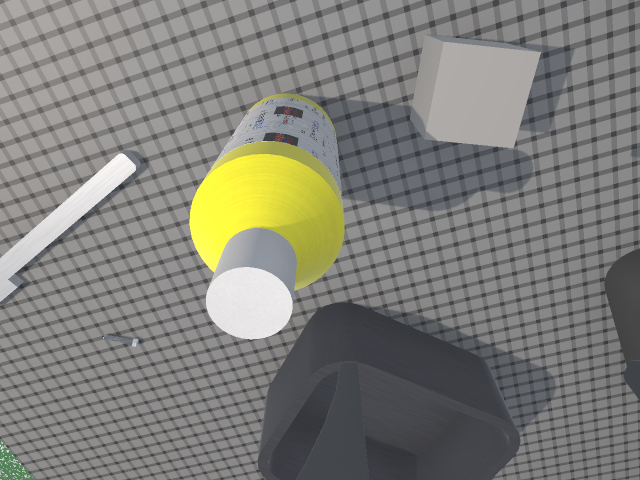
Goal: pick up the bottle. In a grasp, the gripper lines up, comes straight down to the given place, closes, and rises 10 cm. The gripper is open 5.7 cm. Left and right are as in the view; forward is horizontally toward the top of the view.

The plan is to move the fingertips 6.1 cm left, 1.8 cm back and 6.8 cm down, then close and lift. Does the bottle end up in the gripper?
Yes.

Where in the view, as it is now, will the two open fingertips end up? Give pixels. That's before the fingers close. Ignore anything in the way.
[172, 274] and [331, 273]

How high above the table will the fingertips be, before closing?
16.9 cm

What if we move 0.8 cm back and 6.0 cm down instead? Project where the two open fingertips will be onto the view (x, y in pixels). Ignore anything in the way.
[344, 263] and [517, 262]
